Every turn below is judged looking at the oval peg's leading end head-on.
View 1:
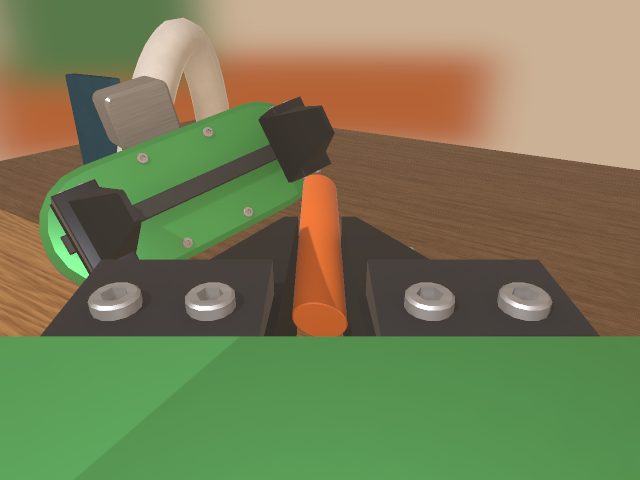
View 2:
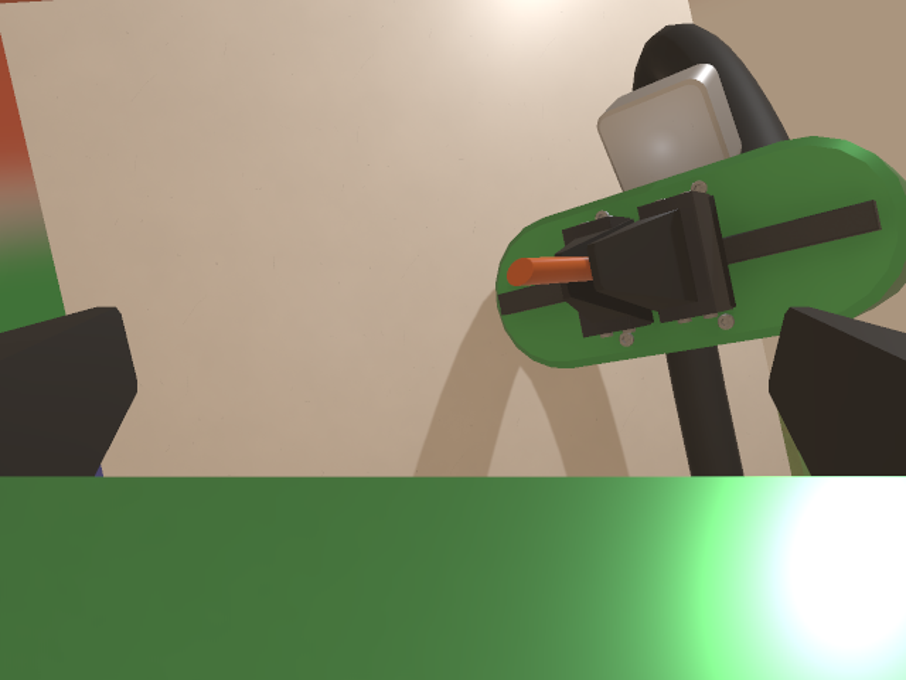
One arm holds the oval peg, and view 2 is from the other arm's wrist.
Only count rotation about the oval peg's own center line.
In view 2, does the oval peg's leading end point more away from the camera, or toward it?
toward
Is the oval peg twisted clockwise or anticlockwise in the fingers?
anticlockwise
